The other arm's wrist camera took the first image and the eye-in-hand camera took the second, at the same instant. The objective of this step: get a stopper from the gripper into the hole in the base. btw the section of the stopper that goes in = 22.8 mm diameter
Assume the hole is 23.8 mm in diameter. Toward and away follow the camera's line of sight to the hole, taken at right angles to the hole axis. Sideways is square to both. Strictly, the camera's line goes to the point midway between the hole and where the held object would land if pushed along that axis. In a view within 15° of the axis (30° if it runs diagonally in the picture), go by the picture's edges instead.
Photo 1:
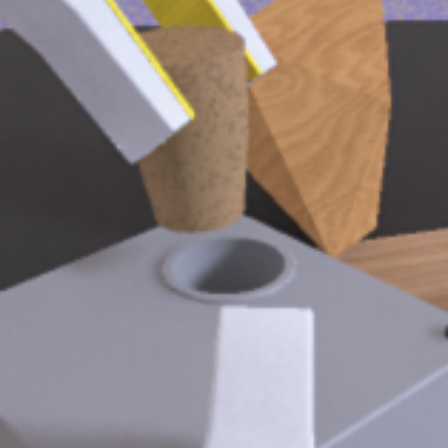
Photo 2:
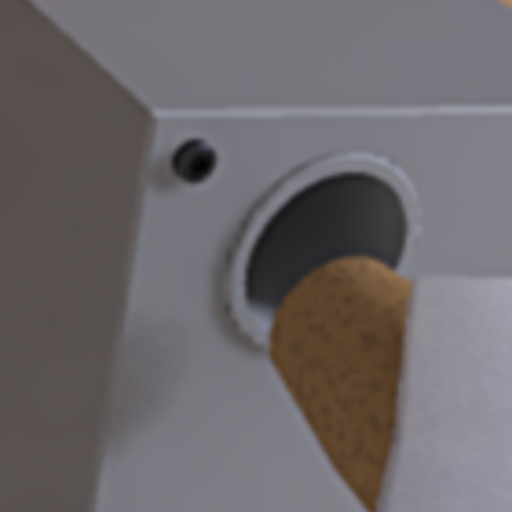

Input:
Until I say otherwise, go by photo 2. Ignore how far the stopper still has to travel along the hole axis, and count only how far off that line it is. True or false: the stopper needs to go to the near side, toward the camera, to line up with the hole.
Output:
False

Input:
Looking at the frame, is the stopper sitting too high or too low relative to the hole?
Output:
Too low

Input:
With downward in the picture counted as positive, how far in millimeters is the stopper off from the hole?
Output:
+5.1 mm

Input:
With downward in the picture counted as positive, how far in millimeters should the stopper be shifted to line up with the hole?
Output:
-5.1 mm
